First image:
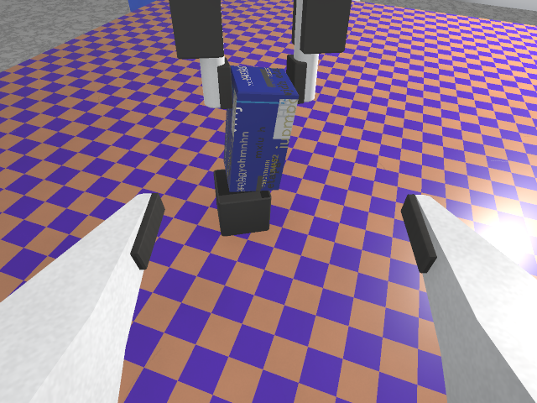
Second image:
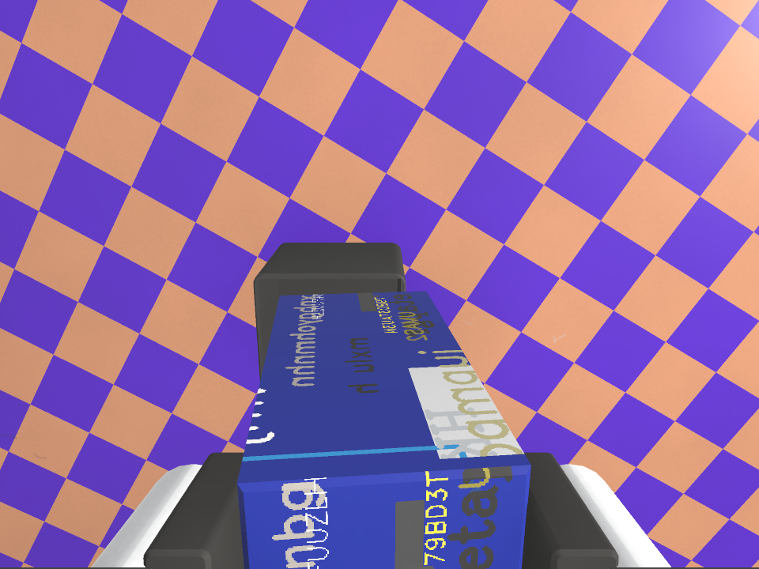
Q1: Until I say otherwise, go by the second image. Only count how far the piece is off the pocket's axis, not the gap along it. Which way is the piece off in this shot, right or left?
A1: It's off to the right.
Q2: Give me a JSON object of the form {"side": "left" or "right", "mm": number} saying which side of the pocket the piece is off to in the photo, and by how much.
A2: {"side": "right", "mm": 6}
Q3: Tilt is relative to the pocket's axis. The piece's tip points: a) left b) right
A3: a
